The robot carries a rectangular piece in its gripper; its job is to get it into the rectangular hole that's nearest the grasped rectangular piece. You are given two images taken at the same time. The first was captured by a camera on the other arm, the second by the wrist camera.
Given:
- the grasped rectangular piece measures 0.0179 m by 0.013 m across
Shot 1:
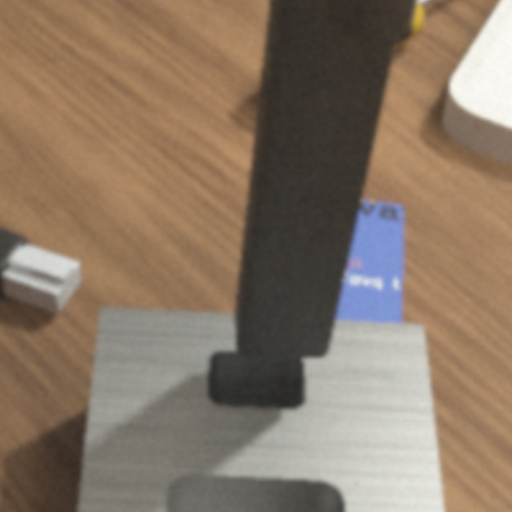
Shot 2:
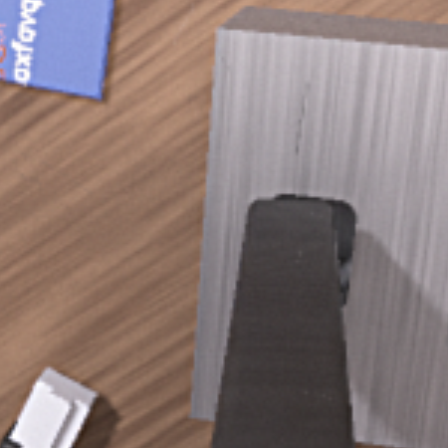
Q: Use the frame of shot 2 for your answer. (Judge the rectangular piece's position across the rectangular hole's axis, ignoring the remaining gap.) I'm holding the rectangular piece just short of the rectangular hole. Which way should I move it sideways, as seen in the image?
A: Right.
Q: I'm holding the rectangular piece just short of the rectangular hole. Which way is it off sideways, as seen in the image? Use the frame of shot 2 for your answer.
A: Left.
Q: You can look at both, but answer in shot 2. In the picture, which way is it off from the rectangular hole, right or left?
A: left
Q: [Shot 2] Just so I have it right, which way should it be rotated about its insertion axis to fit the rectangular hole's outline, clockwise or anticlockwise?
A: Clockwise
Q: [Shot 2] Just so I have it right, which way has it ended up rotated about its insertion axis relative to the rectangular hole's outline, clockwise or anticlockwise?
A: Anticlockwise
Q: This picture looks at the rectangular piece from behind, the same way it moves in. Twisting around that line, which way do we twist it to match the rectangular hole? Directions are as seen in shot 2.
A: Clockwise.
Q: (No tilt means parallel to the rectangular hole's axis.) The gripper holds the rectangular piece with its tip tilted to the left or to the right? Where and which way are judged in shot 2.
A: The tip is tilted to the left.
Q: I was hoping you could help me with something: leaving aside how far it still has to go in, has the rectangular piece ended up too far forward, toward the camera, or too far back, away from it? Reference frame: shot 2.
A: forward
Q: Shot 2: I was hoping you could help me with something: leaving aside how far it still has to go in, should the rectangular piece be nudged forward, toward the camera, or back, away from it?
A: back
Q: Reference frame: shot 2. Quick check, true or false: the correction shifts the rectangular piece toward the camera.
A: False
